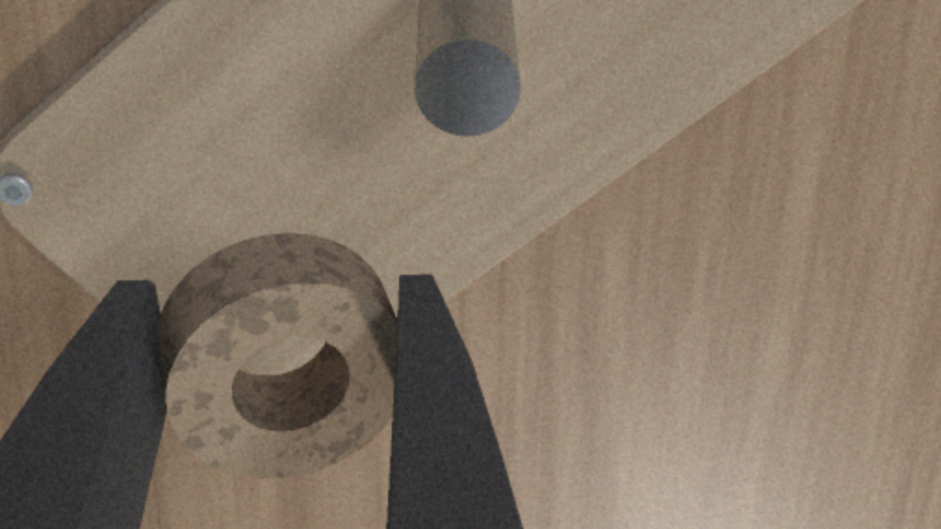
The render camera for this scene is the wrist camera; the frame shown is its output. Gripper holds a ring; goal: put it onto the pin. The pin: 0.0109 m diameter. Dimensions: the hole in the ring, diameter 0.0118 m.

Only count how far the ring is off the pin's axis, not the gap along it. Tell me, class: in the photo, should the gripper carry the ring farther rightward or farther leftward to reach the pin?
It should carry it farther rightward.
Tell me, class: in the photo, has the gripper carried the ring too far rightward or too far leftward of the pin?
It has carried it too far leftward.
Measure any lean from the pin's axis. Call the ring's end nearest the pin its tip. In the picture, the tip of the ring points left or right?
left
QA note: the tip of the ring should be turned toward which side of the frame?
Right
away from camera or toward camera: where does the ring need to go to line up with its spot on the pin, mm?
toward camera, 24.9 mm
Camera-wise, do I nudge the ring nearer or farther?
nearer
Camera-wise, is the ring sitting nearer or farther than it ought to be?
farther
